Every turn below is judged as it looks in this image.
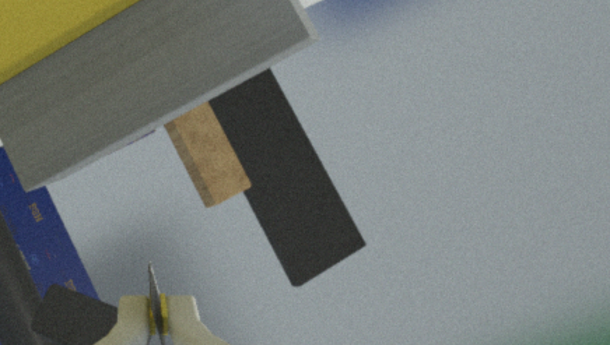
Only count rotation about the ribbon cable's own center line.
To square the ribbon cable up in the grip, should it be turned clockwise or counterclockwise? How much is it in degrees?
Clockwise, 16°
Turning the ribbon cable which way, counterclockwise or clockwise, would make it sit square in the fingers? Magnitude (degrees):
Clockwise, 16°
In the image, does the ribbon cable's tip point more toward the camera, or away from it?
Away
